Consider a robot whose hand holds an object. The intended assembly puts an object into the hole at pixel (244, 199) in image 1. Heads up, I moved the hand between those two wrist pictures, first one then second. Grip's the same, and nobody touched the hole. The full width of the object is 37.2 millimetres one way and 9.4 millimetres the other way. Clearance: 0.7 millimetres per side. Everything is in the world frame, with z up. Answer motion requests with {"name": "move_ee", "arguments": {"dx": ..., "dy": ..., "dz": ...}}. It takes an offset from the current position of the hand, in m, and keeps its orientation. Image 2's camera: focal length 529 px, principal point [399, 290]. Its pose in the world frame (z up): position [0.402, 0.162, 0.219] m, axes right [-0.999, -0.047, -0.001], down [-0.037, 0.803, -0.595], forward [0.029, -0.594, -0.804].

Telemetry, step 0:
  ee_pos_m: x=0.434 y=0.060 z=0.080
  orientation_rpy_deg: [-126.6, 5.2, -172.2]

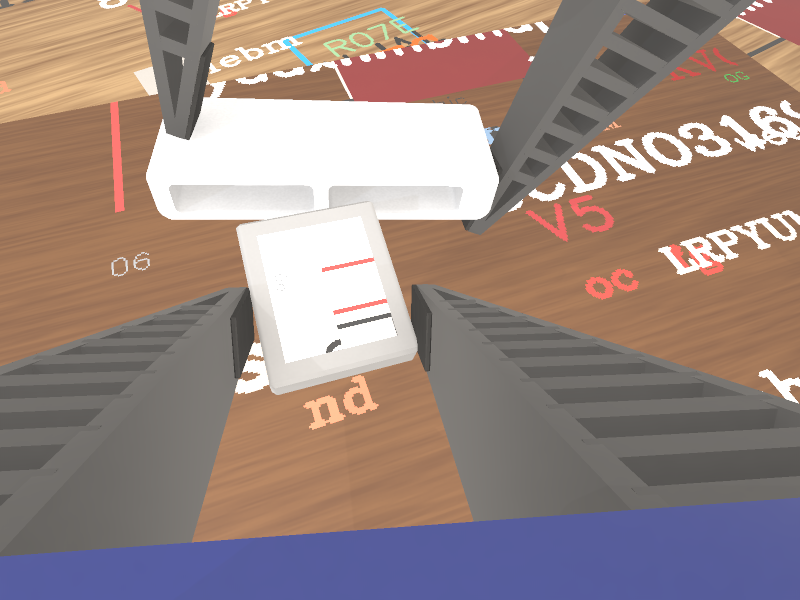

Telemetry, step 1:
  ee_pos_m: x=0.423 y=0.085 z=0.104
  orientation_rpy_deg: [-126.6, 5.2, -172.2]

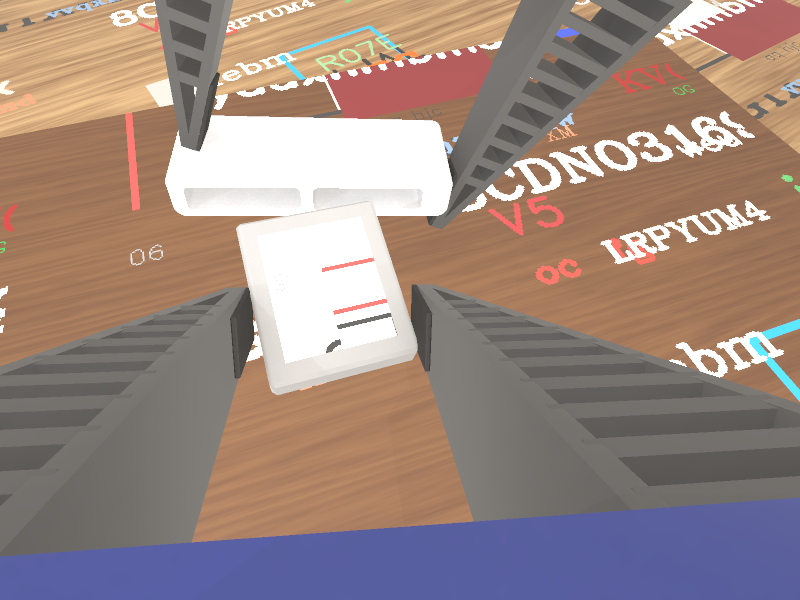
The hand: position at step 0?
x=0.434 y=0.060 z=0.080
